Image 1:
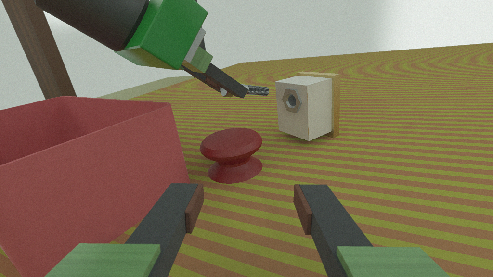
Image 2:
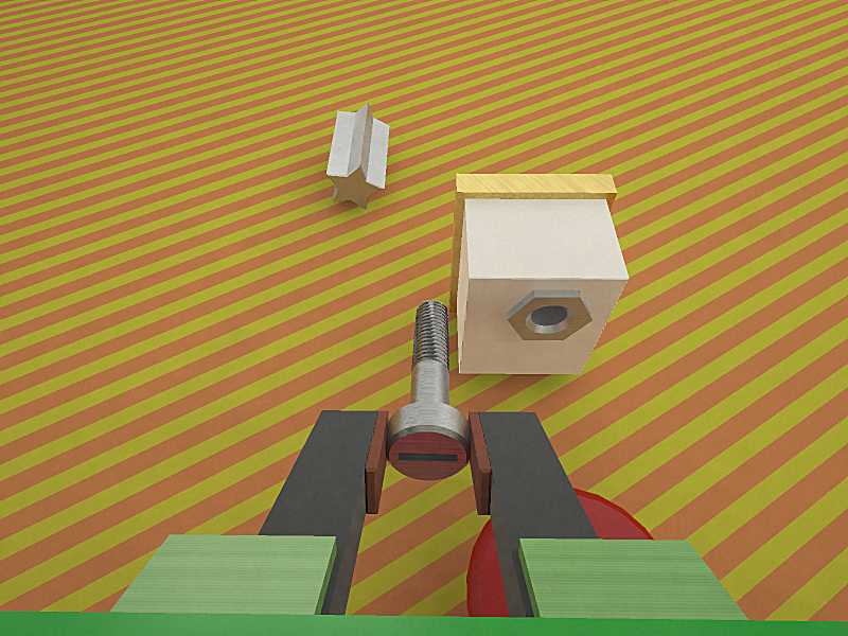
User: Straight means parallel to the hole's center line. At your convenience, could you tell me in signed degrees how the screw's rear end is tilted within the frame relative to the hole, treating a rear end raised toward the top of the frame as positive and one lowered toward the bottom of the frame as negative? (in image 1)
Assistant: +17°
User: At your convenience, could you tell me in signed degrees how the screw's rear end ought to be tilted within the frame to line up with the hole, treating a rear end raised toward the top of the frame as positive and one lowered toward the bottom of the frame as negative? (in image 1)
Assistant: -17°
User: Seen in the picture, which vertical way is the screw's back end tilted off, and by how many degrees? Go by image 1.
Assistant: Up, 17°
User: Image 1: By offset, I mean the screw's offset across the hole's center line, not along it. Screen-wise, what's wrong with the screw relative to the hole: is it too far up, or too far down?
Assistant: It's too far up on the screen.
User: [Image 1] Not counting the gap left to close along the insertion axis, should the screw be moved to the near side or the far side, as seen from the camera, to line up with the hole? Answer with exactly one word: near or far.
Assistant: near
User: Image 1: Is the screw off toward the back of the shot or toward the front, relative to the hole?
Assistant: Toward the back
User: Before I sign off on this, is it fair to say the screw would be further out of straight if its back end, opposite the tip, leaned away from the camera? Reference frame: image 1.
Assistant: No
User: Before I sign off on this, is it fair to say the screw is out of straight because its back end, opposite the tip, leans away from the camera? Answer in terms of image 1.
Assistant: No
